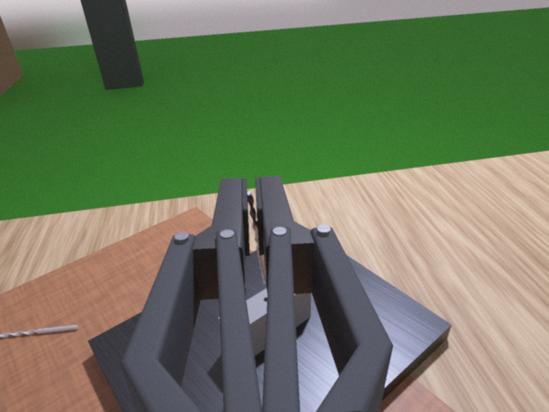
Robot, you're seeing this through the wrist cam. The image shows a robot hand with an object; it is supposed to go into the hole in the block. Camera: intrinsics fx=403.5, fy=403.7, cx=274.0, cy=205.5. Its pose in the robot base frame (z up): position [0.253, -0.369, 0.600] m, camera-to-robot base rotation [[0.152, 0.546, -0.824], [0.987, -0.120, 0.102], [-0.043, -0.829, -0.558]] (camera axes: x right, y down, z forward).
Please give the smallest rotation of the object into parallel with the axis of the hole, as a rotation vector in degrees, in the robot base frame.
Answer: [-5, -2, 0]
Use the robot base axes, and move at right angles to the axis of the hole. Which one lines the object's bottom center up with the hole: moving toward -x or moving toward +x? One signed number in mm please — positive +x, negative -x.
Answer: -6
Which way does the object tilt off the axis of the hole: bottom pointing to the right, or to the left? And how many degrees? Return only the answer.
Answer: 4.6° right
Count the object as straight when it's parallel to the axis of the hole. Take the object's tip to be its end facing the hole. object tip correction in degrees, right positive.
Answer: -4.6
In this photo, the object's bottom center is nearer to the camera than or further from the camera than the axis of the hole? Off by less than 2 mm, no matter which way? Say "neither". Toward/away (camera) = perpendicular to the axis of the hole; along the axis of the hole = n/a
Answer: nearer
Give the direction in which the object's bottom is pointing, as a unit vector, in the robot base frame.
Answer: [-0.03, 0.08, -1.00]
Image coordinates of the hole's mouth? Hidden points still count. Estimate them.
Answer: [266, 299]
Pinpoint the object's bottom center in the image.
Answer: [266, 282]
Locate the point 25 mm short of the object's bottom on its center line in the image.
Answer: [259, 246]
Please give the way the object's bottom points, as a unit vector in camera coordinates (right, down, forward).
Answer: [0.12, 0.80, 0.59]
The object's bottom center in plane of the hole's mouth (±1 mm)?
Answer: no
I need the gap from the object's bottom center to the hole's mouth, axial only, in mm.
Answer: 19
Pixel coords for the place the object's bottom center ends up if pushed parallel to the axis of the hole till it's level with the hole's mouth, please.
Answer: [268, 308]
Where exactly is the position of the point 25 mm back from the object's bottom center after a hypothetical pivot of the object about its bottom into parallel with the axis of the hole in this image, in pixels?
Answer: [263, 244]
